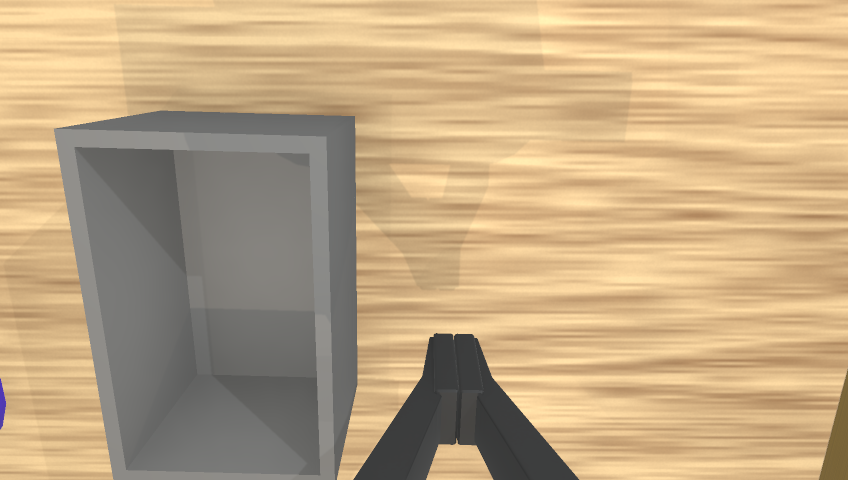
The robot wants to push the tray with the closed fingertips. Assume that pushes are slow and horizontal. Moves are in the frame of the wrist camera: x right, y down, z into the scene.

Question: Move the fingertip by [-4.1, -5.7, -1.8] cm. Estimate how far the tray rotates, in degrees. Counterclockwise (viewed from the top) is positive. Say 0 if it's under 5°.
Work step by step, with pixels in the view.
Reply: The push goes from [452, 356] to [305, 159].
In the view, it goes mostly up.
The center of mass is at [247, 281]. Projected to the push's height, it's at [237, 292].
The push's line passes right of the center of mass.
Pushing up, right of the center of mass, turns it counterclockwise.
Answer: 19

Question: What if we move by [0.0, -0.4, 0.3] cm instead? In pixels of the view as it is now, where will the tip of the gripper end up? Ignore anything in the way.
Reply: [452, 342]

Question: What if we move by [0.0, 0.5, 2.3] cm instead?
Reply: [449, 356]
